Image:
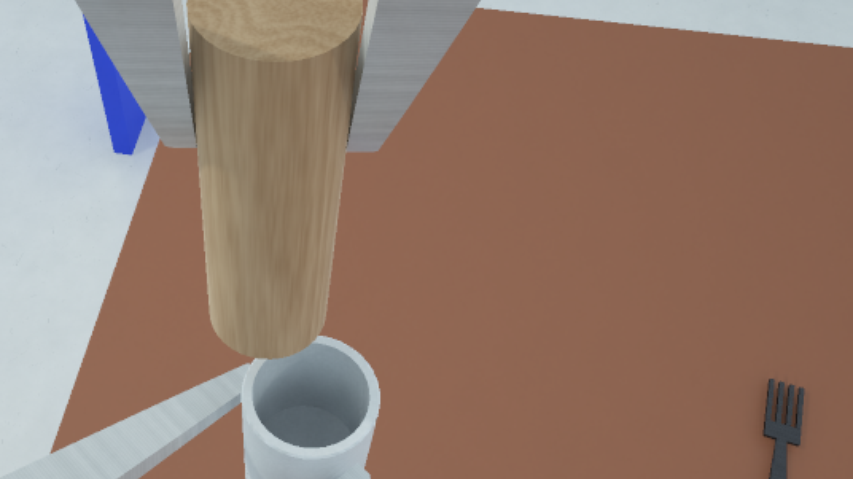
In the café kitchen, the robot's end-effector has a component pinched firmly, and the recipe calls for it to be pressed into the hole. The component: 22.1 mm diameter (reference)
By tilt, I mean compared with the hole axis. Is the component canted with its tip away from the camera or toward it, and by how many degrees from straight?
Tip toward the camera, 3°
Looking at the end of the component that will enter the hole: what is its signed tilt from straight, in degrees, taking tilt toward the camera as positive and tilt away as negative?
3°
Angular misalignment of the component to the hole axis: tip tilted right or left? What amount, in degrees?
0°
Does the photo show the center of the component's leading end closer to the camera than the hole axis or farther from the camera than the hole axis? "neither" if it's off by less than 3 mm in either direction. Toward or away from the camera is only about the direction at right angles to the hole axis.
Farther
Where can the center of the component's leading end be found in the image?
x=267, y=309
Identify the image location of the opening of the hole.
x=310, y=393
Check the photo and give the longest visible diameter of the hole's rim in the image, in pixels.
118
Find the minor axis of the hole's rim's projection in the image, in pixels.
105
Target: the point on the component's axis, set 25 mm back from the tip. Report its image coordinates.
x=269, y=223
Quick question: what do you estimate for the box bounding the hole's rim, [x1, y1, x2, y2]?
[252, 343, 369, 447]
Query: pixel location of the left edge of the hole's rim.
x=252, y=390
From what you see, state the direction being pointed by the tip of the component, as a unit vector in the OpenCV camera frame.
[-0.01, 0.53, 0.85]
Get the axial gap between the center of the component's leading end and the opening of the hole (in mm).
10.3
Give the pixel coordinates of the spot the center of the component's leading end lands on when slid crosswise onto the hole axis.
x=313, y=368
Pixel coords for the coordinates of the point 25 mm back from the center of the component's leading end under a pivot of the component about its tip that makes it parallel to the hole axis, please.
x=268, y=229
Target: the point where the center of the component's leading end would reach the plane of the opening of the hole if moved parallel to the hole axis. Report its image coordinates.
x=267, y=336
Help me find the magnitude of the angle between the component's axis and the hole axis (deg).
3
